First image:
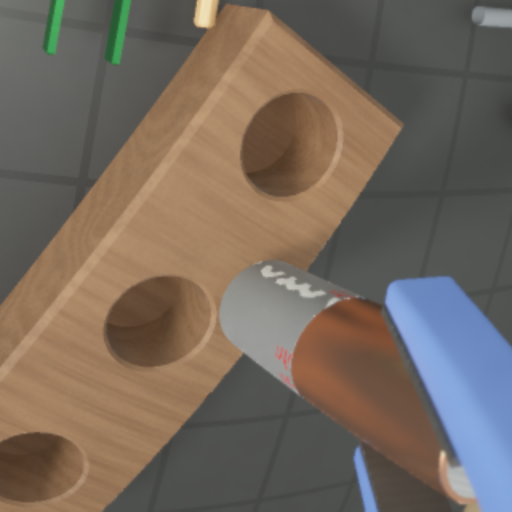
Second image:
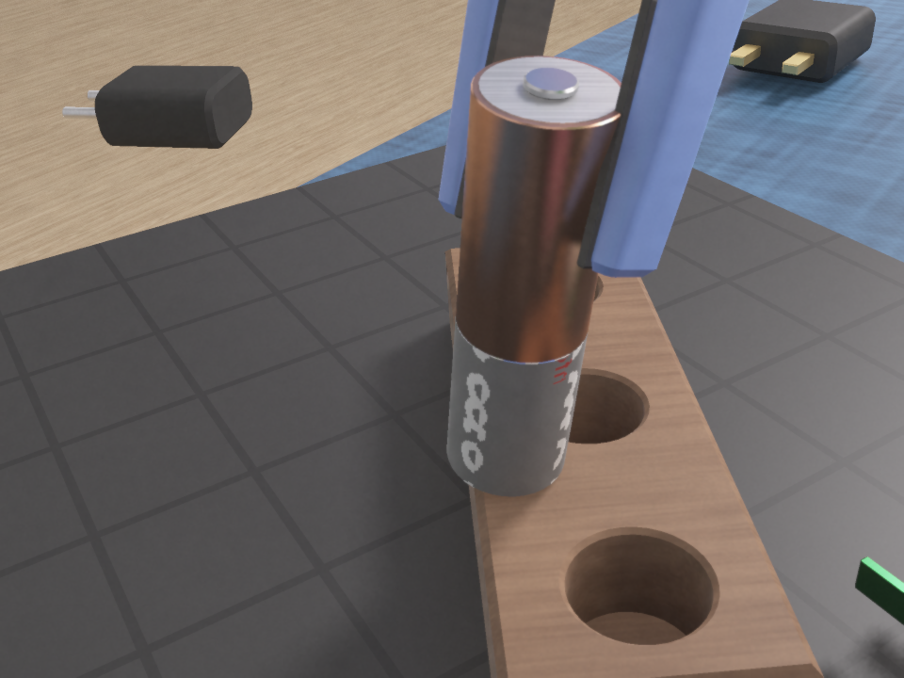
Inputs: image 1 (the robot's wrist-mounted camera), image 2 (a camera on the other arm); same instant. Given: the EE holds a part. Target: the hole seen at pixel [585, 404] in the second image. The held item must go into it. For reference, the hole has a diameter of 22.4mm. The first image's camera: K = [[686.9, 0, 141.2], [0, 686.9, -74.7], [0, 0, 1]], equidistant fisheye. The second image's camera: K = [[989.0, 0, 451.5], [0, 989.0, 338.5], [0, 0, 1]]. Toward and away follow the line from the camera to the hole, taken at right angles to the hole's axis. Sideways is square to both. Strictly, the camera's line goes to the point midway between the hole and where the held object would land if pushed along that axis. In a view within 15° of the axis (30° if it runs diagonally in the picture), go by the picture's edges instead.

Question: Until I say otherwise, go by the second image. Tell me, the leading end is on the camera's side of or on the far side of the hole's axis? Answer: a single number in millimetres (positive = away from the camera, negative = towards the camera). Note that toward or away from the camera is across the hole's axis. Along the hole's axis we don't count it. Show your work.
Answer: The second image: leading end at [505, 452], hole at [585, 404]
The first image: leading end at [264, 305], hole at [161, 325]
Let g be the gap along the axis, d the offset away from the second image's camera, and s the offset to the right in the second image
s ≈ -14.7 mm
In the second image it looks -9.0 mm out along the axis: 0.8 g + 0.6 d + 0.03 s = -9.0
In the first image it looks 20.1 mm across the axis (right is positive): -0.96 d - 0.28 s = 20.1
Solving: g = 1.8 mm, d = -16.7 mm
Answer: -16.7
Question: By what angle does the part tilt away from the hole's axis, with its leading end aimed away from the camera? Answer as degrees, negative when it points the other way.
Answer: 7
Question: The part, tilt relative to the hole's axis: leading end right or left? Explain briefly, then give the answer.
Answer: Leading end at [505, 452]
50 mm back along its center line: [534, 215]
If it were straight, that would be at [496, 194]
The difference has a component of 38.6 px right
At about 6.79 px/mm, that's 38.6 / 6.79 = 5.7 mm
Its back end leans asin(5.7 / 50) = 7° that way, so its leading end points left
Answer: Left
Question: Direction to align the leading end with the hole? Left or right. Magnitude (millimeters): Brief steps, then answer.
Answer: Leading end at [505, 452], hole at [585, 404]
Gap along the axis ≈ 1.7 mm
Pushed straight in, it lands at [505, 460]
Its miss has a component of 79.7 px left
Scale that way ≈ 5.43 px/mm
Offset = 79.7 / 5.43 = 14.7 mm
Answer: Right, 14.7 mm
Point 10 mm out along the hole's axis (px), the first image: [177, 349]
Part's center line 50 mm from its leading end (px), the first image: [411, 390]
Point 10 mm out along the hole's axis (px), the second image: [586, 360]
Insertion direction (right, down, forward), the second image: [0.06, 0.84, 0.54]
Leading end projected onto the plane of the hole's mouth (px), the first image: [260, 302]
